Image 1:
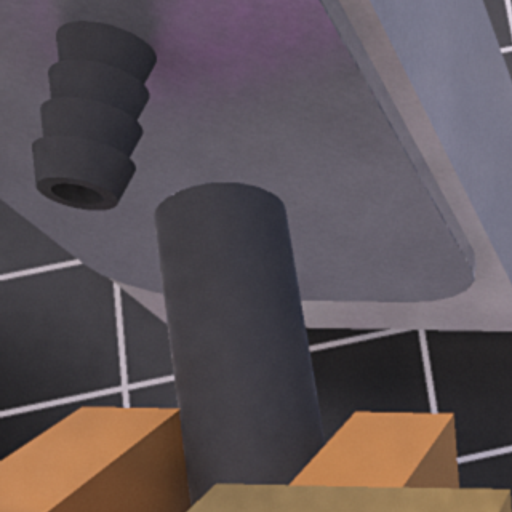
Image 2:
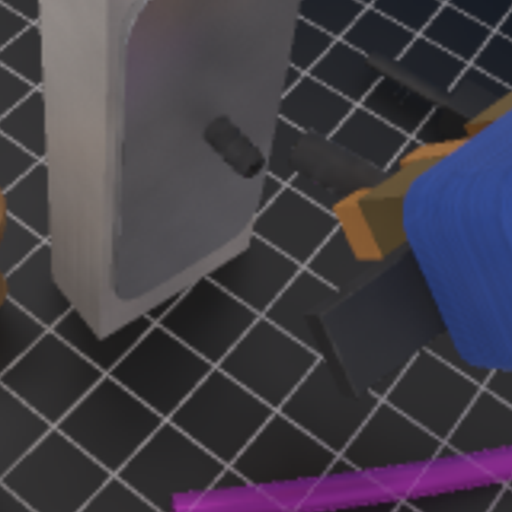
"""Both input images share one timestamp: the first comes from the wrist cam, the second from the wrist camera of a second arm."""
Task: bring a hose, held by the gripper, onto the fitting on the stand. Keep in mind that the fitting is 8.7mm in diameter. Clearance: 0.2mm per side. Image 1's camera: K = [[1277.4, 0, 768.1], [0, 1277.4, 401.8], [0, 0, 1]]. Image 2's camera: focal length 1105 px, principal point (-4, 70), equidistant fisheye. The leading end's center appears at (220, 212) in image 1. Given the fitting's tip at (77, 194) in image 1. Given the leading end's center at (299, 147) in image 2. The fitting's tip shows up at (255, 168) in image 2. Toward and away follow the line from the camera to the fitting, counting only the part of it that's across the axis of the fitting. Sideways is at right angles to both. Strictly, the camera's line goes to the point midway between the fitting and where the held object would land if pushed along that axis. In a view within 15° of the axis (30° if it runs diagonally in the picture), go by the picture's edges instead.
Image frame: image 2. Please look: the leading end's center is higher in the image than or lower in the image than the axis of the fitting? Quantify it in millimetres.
higher, 11.6 mm

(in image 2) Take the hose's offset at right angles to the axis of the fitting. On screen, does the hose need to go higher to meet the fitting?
No

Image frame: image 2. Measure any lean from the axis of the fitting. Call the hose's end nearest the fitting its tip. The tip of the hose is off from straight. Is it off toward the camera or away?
toward

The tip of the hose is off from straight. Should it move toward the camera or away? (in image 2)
away

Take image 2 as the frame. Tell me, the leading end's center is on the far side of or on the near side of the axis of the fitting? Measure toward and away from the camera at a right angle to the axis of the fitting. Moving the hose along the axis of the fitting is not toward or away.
far side
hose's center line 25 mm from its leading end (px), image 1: (258, 465)
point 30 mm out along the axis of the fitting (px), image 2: (334, 250)
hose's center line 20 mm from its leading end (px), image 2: (366, 186)
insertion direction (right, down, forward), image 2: [-0.53, -0.61, 0.59]
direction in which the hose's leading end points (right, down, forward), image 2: [-0.74, -0.45, 0.49]
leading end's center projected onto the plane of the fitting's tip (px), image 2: (295, 143)
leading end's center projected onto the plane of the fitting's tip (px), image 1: (223, 196)
